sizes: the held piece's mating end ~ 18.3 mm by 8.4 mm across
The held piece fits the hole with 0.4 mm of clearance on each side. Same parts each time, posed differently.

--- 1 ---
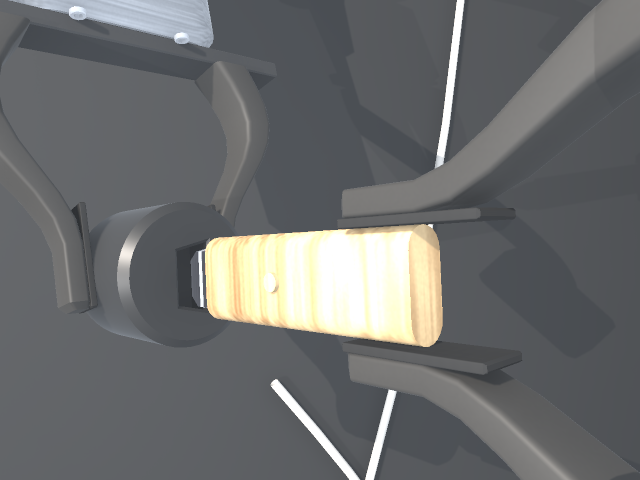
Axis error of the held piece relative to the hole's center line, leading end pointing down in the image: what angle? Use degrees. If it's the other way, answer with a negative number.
0.0
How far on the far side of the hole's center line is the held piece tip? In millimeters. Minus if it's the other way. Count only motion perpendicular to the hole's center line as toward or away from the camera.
0.0
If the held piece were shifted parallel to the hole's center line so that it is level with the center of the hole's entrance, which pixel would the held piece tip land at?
(194, 277)
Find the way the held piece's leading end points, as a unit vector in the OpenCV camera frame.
[-0.67, 0.03, 0.74]

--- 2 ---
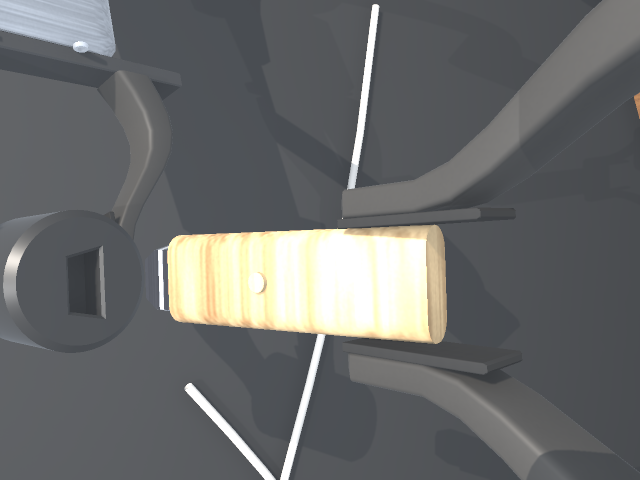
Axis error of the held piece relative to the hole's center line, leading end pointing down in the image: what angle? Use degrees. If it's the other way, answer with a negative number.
-0.1
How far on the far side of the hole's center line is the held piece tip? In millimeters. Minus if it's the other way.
3.3
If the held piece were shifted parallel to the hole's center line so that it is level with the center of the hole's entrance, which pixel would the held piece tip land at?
(97, 276)
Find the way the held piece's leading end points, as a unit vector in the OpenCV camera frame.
[-0.83, 0.02, 0.56]
